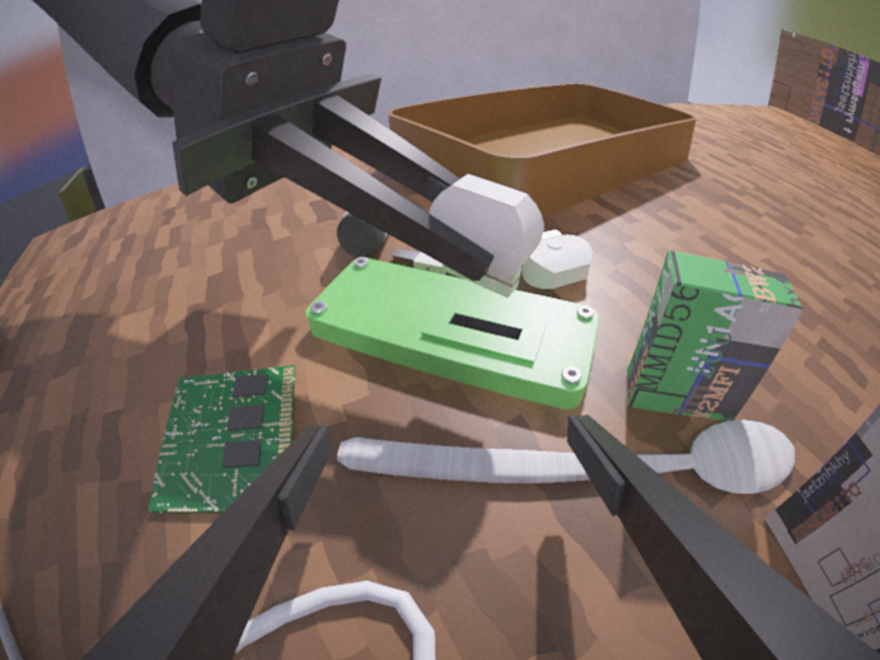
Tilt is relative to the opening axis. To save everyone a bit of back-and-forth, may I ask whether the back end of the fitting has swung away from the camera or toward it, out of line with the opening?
Toward
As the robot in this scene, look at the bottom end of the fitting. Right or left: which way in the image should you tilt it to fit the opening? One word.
right
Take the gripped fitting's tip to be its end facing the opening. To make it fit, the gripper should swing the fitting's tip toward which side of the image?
Right
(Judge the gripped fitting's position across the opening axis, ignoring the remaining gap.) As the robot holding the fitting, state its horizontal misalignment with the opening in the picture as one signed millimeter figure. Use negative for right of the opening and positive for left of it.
+3 mm
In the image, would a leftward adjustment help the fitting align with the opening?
No
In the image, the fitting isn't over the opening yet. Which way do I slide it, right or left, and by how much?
Right, 3 mm
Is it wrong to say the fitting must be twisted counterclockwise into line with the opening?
No
